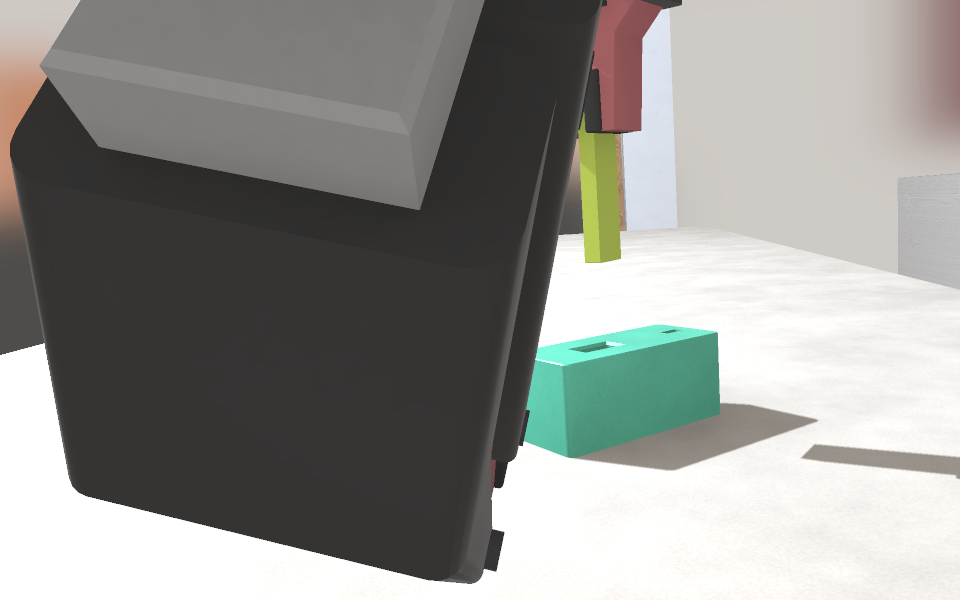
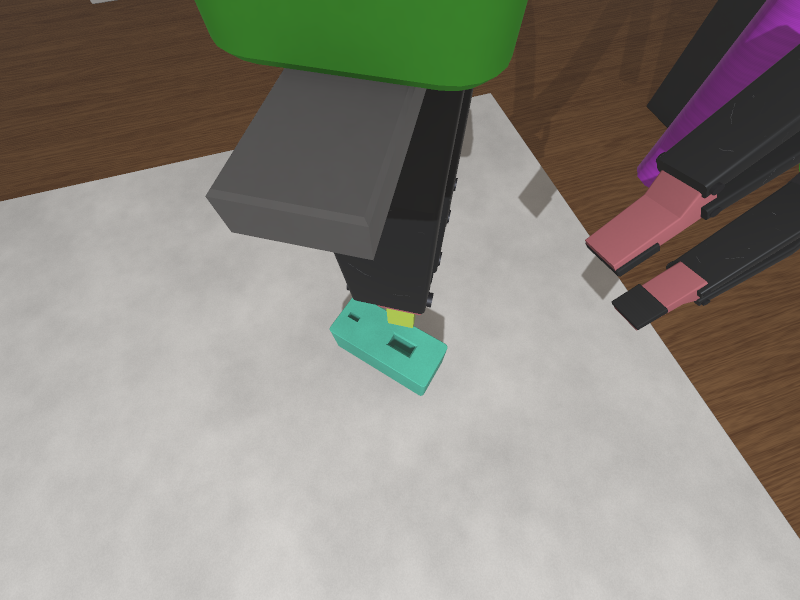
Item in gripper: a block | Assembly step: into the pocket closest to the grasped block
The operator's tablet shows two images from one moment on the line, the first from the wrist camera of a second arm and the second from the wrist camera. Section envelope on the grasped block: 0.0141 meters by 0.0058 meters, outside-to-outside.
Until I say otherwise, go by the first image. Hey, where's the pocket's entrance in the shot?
(596, 346)

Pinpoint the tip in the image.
(603, 261)

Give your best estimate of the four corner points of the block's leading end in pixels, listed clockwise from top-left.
(585, 263), (606, 259), (621, 258), (600, 263)

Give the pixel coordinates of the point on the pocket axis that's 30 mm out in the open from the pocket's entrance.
(592, 259)

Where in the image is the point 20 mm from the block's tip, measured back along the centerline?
(600, 201)

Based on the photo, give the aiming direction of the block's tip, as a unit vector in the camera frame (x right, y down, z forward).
[0.07, 0.99, 0.12]

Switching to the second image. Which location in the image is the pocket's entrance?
(401, 344)

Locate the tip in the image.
(401, 320)

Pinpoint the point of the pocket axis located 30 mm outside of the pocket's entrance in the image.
(401, 327)

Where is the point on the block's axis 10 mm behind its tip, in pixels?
(401, 313)

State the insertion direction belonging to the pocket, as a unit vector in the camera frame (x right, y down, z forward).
[0.01, 0.44, 0.90]

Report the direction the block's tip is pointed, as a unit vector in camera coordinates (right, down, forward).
[0.01, 0.44, 0.90]

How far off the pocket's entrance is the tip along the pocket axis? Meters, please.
0.0295 m

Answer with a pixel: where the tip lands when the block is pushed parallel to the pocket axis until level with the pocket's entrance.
(401, 338)

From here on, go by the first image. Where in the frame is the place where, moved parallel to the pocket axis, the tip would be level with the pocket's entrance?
(607, 347)

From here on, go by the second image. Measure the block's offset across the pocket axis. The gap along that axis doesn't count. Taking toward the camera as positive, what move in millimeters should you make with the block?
4.0 mm

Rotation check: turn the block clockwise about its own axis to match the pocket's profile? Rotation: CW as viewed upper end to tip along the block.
Yes

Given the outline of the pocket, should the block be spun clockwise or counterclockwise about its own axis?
Clockwise
